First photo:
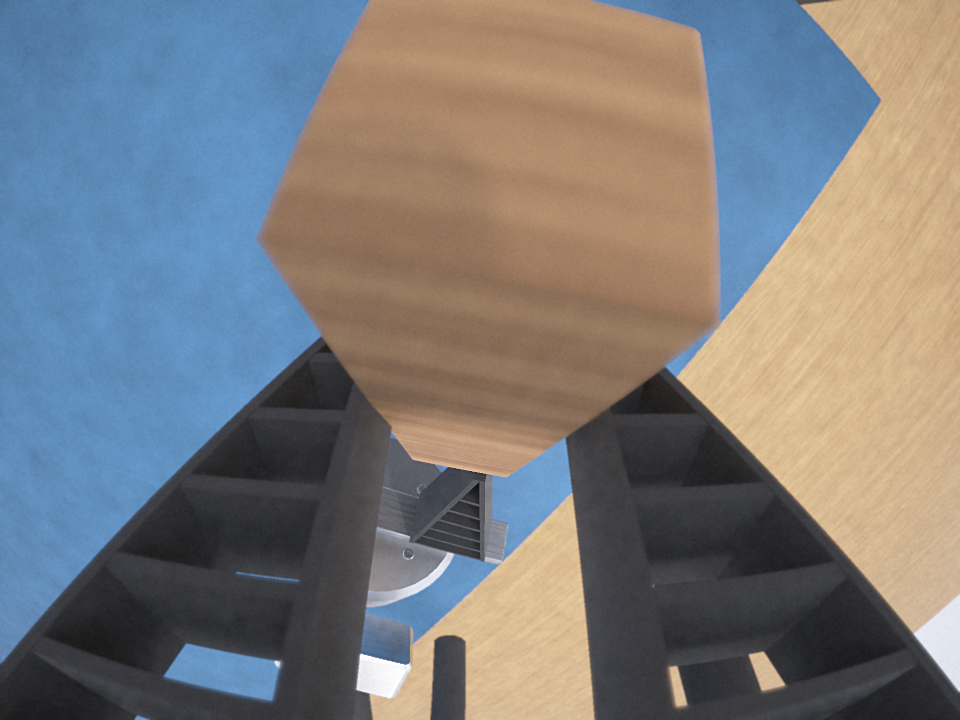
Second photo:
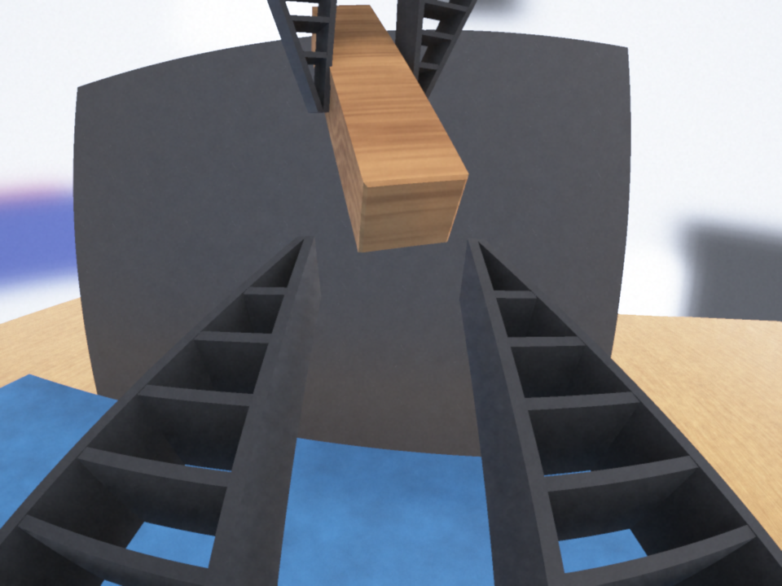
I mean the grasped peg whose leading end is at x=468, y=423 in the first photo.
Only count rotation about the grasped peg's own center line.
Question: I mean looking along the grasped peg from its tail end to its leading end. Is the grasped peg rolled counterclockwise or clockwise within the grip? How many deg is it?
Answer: Clockwise, 9 deg
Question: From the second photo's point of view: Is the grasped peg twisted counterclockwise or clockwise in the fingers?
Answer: Counterclockwise
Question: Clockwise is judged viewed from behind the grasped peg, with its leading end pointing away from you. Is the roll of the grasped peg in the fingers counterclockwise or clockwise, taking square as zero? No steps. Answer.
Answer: Clockwise
